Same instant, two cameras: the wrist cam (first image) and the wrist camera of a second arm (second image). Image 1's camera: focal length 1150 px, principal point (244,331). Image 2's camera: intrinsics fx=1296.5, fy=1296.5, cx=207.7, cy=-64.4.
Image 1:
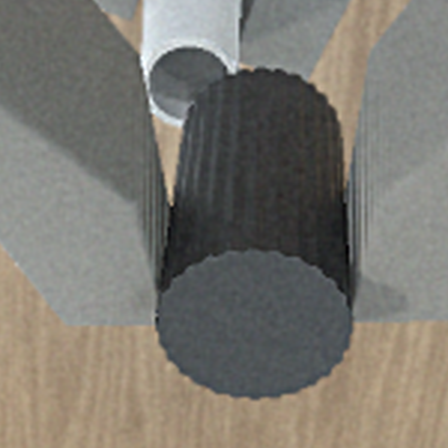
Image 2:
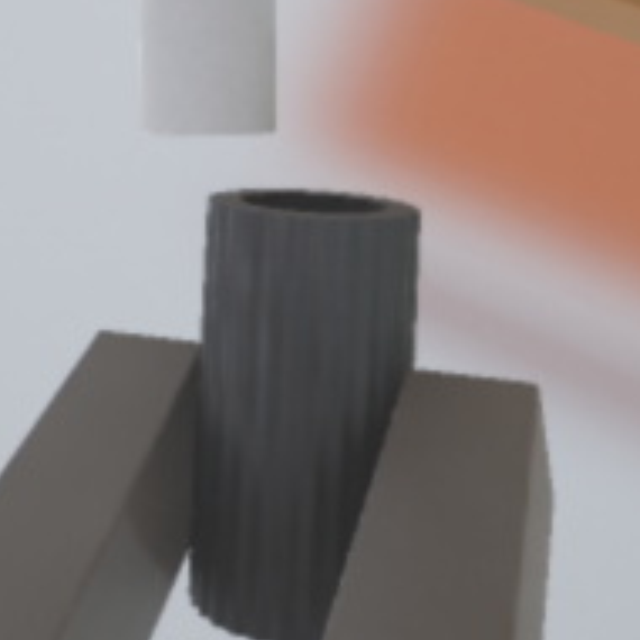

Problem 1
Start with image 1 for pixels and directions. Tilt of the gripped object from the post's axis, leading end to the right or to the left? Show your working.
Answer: Leading end at (262,139)
20 mm back along its center line: (257,258)
If it were straight, that would be at (269,258)
The difference has a component of 12.4 px to the left
At about 11.24 px/mm, that's 12.4 / 11.24 = 1.1 mm
Its back end leans asin(1.1 / 20) = 3° that way, so its leading end points to the right
Final answer: Right
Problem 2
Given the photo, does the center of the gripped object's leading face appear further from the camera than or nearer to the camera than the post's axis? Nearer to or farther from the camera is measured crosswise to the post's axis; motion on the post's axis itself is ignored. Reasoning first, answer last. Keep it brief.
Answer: Image 1: leading end at (262,139), post at (189,84)
Image 2: leading end at (313,202), post at (208,133)
Let g be the gap along the axis, d the offset away from image 1's camera, and s the offset to the right in image 1
s ≈ 7.3 mm
In image 1 it looks 5.2 mm out along the axis: 0.48 g + 0.88 d - 0.06 s = 5.2
In image 2 it looks 5.3 mm out along the axis: 1.0 g - 0.05 d + 0.02 s = 5.3
Solving: g = 5.3 mm, d = 3.5 mm
Final answer: Further
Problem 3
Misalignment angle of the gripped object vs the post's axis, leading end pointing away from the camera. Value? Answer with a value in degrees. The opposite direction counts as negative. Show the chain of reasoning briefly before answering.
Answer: Leading end at (262,139)
20 mm back along its center line: (257,258)
If it were straight, that would be at (269,258)
The difference has a component of 0.3 px further from the camera
At about 8.99 px/mm, that's 0.3 / 8.99 = 0.0 mm
Its back end leans asin(0.0 / 20) = 0° that way
Final answer: 0
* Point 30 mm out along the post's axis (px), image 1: (184,259)
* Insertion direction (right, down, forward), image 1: [-0.02, -0.65, 0.76]
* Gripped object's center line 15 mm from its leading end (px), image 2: (304,400)
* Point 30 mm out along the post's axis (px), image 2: (208,535)
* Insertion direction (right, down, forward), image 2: [0.00, -1.00, 0.09]
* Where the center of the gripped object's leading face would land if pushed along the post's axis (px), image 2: (312,132)
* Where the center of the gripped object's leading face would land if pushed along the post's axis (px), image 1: (260,113)
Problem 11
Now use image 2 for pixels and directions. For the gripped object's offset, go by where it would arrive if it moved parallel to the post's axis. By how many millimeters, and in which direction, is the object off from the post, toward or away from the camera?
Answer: 0.6 mm away from the camera
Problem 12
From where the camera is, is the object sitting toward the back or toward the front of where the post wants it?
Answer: back
